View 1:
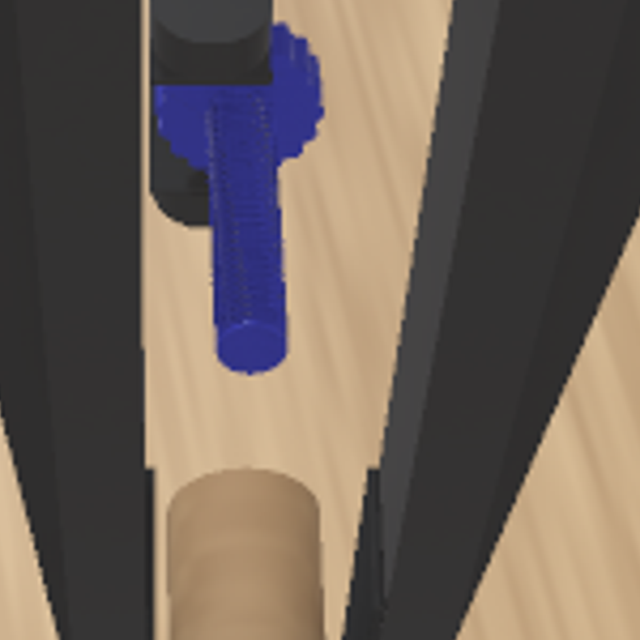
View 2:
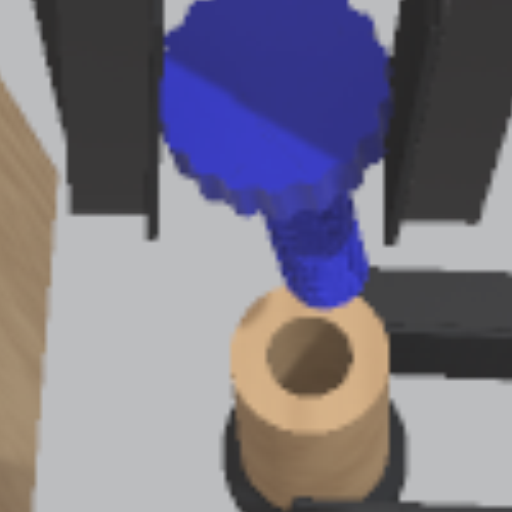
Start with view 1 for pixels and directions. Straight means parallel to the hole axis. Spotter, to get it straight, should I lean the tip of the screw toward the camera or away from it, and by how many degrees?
Away from the camera, 5°
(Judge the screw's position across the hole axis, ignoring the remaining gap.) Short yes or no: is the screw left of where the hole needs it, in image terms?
No
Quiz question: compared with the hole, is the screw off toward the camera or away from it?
Toward it
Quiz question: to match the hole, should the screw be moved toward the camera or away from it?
Away from it
